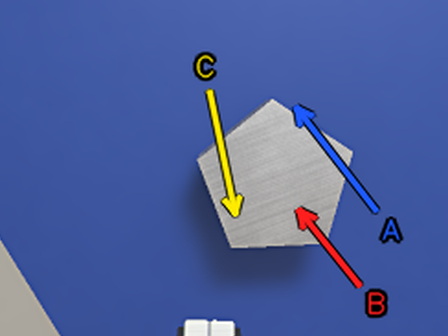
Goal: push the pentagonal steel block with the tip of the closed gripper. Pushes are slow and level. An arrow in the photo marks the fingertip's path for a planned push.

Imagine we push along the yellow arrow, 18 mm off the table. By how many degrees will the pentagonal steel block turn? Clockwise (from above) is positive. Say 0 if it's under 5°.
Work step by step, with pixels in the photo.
The push goes from [209, 91] to [235, 213].
In the photo, it goes mostly down.
The center of mass is at [272, 176].
The push's line passes left of the center of mass.
Pushing down, left of the center of mass, turns it counterclockwise.
Answer: -51
